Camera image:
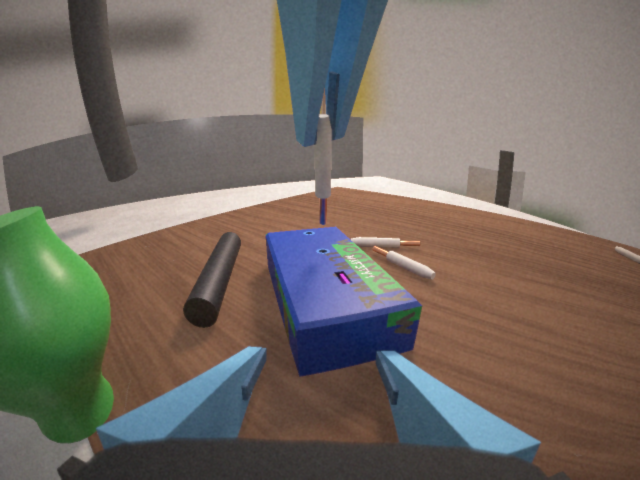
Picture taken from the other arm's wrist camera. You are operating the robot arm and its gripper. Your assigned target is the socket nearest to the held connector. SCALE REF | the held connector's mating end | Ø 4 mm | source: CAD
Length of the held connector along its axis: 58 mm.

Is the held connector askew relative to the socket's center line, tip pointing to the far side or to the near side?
Far side
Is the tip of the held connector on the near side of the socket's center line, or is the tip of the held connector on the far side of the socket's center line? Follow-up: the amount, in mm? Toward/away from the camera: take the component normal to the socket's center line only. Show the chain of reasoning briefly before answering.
Tip at (323, 223), socket at (323, 251)
Gap along the axis ≈ 16.1 mm
Pushed straight in, it lands at (323, 251)
Its miss has a component of 0.0 px to the near side
Scale that way ≈ 0.68 px/mm
Offset = 0.0 / 0.68 = 0.0 mm
Final answer: 0.0 mm
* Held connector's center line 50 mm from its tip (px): (322, 133)
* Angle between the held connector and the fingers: 6°
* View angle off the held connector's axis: 53°
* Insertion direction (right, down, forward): [0.01, 0.94, 0.34]
